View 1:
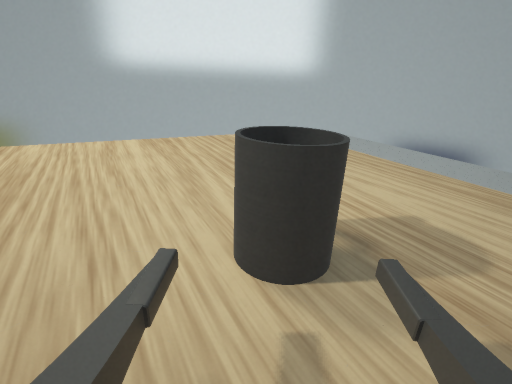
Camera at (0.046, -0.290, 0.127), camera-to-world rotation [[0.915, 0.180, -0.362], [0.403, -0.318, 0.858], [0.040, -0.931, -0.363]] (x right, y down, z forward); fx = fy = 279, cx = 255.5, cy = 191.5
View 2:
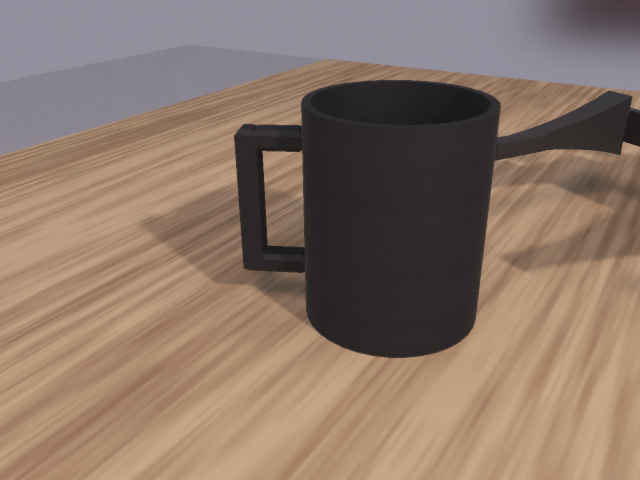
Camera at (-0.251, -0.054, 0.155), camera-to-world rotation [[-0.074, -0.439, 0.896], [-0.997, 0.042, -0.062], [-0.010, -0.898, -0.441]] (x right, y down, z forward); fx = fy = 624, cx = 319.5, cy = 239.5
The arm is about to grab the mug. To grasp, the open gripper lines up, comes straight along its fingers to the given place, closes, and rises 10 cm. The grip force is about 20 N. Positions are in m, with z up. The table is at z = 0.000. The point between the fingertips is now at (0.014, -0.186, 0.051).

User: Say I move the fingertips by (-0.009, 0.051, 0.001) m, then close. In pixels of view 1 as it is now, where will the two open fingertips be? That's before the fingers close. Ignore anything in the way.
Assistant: (218, 210) and (363, 217)

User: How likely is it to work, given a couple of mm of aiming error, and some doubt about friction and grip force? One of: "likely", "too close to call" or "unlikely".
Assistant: unlikely

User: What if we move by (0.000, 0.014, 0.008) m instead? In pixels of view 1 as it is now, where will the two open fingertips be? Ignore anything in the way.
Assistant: (195, 229) and (380, 238)

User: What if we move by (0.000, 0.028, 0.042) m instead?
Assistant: (209, 156) and (395, 164)
